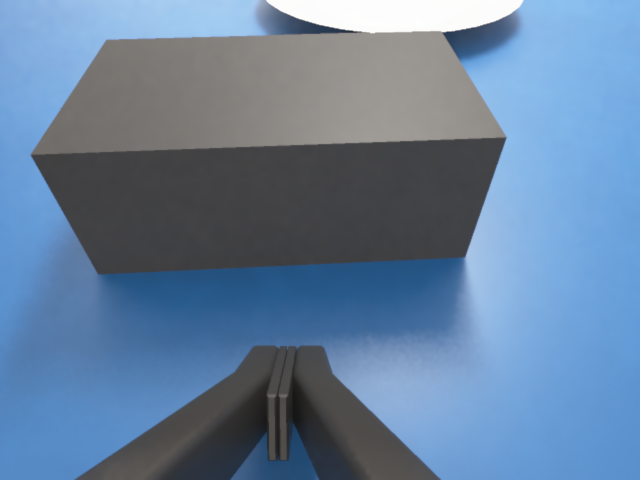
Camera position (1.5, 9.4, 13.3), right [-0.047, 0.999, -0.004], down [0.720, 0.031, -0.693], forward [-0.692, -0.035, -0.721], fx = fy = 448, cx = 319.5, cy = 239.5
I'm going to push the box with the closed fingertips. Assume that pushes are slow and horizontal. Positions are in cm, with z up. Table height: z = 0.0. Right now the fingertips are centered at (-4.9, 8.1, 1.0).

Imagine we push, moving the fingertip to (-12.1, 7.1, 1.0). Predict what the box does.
It slides along with almost no turn.

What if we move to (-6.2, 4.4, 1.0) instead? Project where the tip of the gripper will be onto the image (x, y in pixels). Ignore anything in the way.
(177, 328)

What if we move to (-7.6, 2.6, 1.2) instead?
(135, 286)

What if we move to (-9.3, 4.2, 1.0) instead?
(195, 255)
